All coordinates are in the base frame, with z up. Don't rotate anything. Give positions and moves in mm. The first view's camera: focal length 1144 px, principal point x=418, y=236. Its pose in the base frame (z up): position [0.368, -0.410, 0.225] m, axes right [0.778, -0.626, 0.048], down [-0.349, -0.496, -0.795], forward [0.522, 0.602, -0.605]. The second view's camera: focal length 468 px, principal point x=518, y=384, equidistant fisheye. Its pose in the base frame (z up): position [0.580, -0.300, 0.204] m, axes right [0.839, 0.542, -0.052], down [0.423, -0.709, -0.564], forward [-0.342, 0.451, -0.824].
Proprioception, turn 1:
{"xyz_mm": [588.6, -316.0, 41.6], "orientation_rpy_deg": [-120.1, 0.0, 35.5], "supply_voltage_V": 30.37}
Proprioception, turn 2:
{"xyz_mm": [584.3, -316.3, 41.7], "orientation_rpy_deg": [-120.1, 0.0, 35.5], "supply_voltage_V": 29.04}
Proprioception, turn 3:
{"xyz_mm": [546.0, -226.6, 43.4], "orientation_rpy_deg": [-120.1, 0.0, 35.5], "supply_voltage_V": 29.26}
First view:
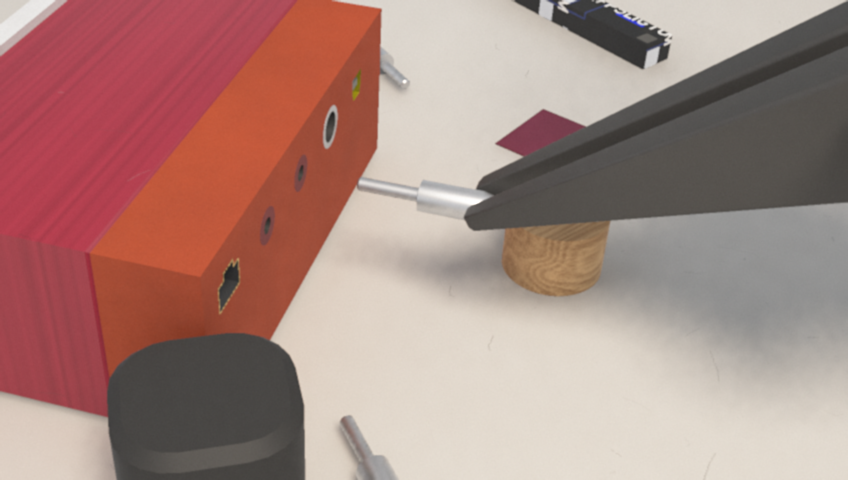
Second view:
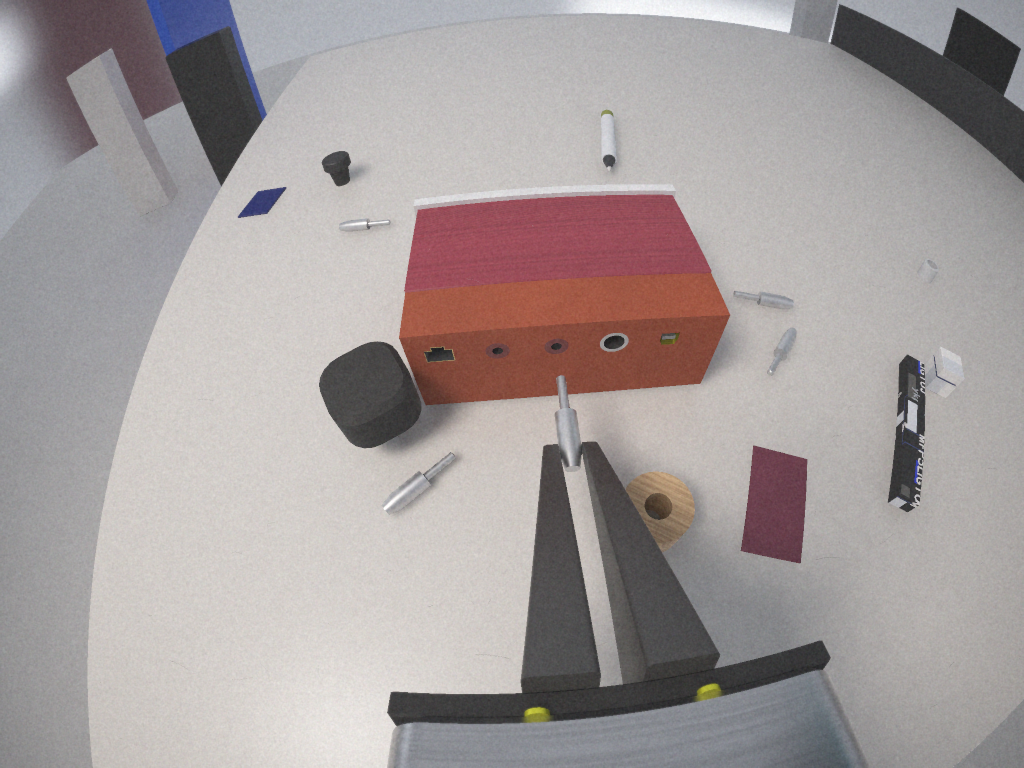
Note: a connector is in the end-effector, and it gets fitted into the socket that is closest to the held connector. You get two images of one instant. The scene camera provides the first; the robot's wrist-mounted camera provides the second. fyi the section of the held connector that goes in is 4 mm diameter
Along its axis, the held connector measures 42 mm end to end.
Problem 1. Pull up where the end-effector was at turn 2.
[584.3, -316.3, 41.7]
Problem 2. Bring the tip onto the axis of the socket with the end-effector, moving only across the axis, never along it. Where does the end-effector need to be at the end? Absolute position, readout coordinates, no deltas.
[546.0, -226.6, 43.0]
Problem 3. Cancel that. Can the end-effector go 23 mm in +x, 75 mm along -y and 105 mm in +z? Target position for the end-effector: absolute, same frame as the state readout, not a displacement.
[569.0, -301.6, 148.4]
